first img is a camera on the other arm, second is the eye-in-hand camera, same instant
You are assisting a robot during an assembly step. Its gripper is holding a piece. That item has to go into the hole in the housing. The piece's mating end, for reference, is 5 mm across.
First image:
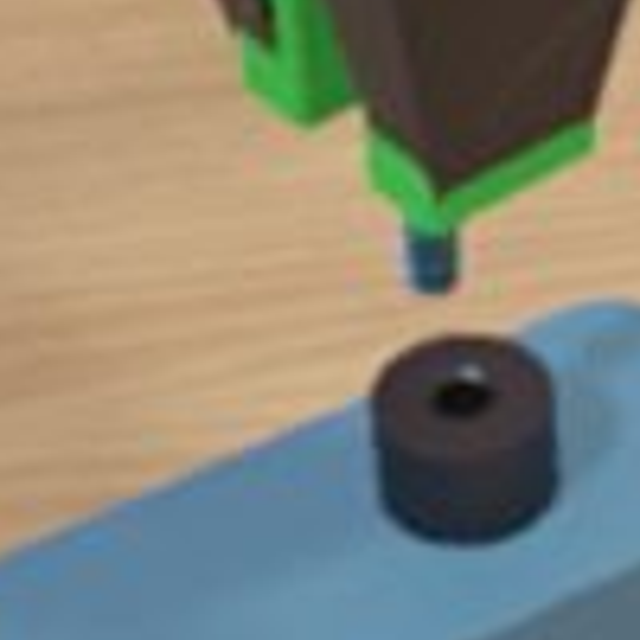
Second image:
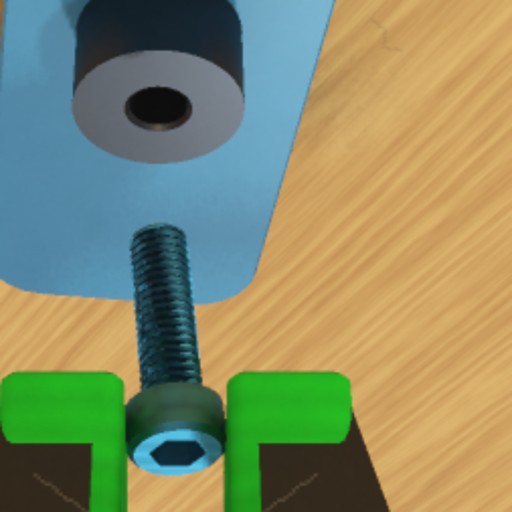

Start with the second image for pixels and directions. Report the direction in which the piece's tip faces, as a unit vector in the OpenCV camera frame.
[-0.08, -0.73, 0.68]
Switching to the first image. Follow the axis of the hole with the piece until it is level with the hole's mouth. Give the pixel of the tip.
(443, 405)
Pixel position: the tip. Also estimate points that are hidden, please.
(432, 278)
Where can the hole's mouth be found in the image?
(461, 394)
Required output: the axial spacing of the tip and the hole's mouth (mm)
13.0 mm
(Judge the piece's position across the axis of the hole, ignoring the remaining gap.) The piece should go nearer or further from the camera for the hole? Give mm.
Further, 1.2 mm.
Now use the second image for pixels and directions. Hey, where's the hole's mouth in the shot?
(158, 109)
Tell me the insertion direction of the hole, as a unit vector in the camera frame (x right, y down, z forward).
[0.00, -0.74, 0.68]
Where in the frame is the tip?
(158, 239)
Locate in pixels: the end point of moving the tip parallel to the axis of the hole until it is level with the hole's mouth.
(159, 123)
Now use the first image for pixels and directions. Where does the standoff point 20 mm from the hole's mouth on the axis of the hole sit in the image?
(445, 196)
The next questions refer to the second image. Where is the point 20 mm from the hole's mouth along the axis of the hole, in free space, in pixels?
(156, 295)
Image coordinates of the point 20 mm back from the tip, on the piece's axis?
(177, 450)
